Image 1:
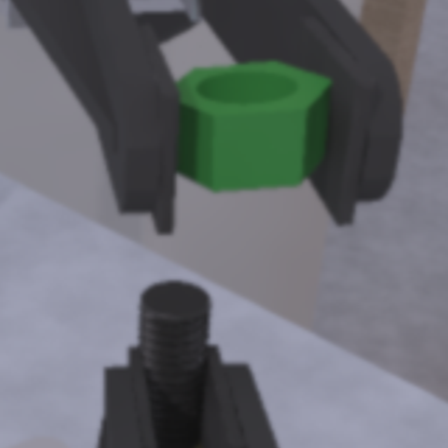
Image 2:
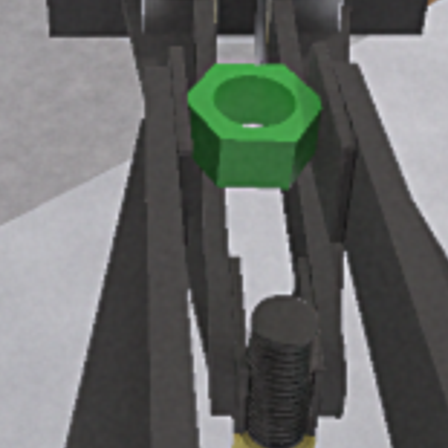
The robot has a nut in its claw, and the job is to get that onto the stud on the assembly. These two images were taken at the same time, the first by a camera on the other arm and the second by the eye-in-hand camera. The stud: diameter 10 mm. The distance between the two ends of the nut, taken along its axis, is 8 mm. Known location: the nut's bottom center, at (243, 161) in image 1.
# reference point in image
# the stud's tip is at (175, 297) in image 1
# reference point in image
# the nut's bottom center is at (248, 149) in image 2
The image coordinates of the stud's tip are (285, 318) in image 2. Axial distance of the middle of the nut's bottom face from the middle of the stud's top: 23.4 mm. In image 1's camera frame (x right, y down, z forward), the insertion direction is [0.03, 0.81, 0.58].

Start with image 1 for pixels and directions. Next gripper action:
Swing the nut's upper end 3° right, pivoting on its bottom. Shift the nut 7 mm left and 8 mm away from the camera. Then push it straight on.

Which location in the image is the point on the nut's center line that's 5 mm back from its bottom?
(245, 118)

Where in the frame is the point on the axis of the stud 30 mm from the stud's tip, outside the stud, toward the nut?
(186, 77)

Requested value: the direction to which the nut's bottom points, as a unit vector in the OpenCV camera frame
[0.07, 0.83, 0.56]

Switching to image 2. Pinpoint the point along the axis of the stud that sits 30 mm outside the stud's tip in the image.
(301, 155)

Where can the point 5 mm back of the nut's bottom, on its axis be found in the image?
(251, 120)

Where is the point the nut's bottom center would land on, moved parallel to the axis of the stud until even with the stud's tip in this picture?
(241, 270)

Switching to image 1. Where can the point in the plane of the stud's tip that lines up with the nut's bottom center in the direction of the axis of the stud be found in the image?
(228, 334)

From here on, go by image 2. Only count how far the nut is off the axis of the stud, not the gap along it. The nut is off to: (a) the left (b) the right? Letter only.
a
